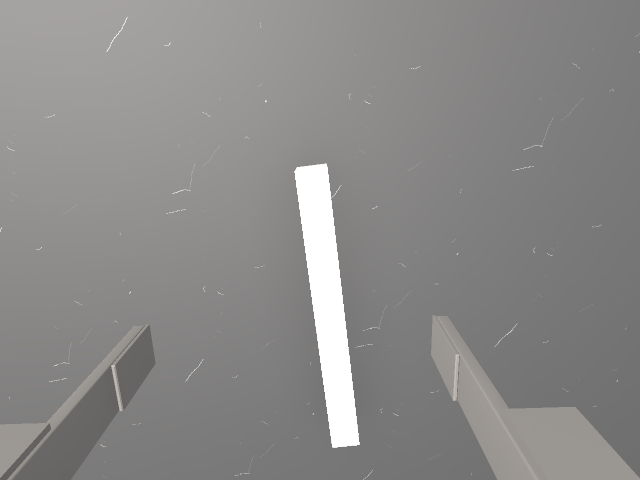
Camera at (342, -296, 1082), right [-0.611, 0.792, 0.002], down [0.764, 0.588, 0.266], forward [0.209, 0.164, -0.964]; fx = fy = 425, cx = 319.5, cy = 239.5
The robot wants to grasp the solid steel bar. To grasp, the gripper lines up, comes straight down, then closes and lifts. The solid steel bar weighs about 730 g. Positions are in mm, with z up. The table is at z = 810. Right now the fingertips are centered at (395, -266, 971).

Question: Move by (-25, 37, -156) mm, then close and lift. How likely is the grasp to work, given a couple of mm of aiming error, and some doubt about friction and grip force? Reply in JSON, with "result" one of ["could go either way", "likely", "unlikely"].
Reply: {"result": "unlikely"}

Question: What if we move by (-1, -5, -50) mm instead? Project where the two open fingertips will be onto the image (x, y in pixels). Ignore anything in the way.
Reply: (191, 273) and (393, 266)

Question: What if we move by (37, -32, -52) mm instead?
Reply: (86, 302) and (281, 295)

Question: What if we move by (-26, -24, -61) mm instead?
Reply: (193, 191) and (393, 184)

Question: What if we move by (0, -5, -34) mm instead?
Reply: (176, 290) and (397, 282)

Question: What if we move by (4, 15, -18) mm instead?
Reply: (204, 349) and (443, 341)

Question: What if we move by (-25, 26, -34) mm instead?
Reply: (283, 287) and (504, 280)

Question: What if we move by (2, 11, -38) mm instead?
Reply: (211, 313) and (423, 307)

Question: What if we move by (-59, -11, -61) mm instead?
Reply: (265, 144) and (470, 136)
